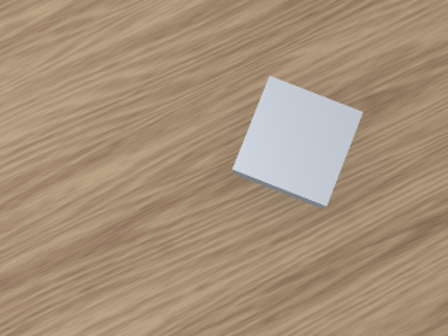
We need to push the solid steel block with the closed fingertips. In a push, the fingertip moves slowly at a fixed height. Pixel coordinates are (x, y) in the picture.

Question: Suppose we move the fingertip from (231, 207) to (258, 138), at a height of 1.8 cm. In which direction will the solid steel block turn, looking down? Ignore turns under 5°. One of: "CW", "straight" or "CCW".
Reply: CW

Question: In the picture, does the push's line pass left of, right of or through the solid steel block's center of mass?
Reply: Left of it
